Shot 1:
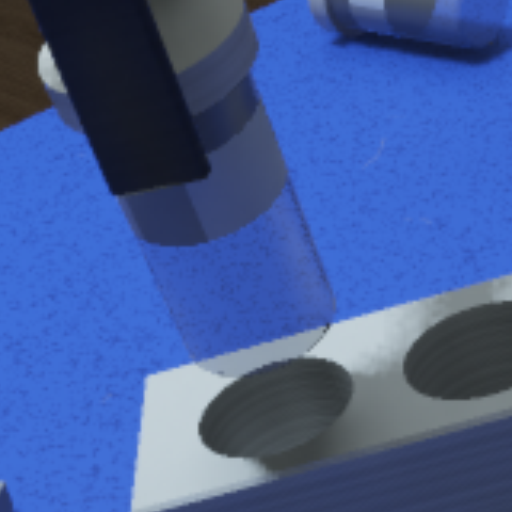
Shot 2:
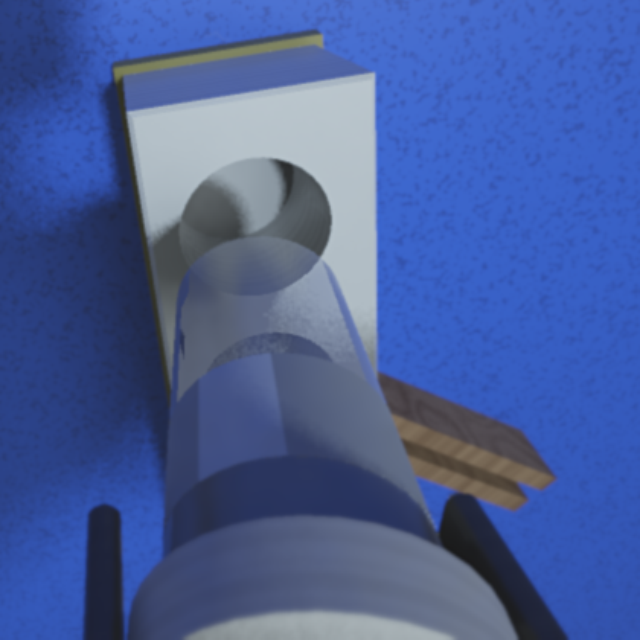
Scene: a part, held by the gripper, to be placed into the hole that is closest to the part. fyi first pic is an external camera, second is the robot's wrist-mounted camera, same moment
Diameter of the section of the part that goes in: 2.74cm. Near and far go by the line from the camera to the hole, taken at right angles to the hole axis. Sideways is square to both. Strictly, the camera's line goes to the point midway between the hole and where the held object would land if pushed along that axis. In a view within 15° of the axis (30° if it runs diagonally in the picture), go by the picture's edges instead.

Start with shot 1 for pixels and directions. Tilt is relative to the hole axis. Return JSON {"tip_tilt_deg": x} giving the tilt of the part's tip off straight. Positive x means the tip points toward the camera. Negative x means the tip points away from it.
{"tip_tilt_deg": -8}
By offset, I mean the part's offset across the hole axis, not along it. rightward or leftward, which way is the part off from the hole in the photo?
rightward
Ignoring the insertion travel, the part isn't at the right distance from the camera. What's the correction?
Move it farther from the camera.
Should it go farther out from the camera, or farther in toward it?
Farther out from the camera, 5 mm.
